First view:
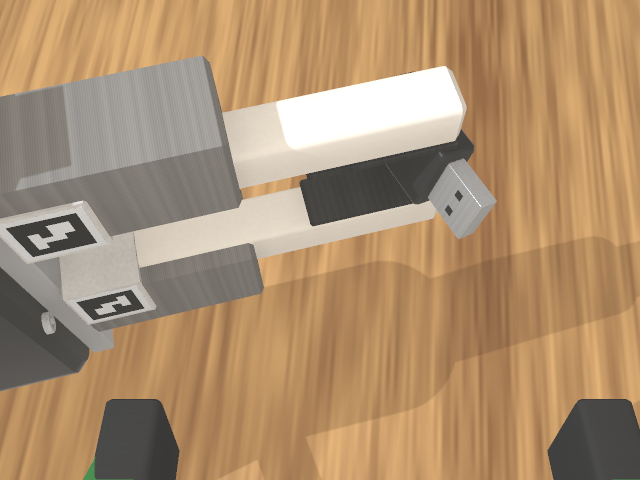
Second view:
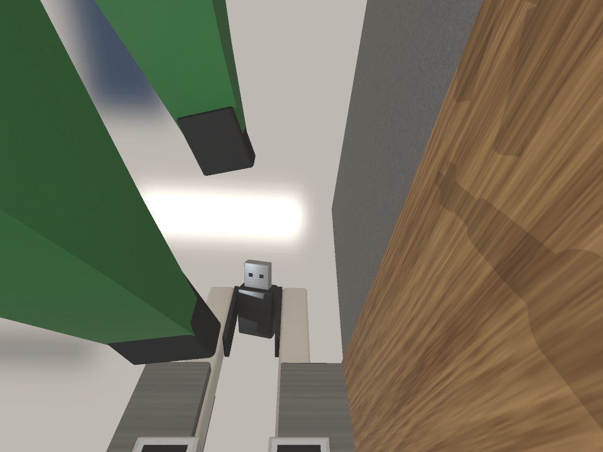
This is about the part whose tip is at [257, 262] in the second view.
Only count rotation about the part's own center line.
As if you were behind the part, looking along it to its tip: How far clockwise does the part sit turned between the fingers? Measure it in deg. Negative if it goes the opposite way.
-18
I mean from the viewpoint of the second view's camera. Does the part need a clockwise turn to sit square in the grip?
No
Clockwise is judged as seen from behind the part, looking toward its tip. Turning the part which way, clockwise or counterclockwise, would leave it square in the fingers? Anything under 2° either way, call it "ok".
Clockwise
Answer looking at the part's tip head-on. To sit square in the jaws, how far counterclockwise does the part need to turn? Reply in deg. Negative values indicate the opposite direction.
18
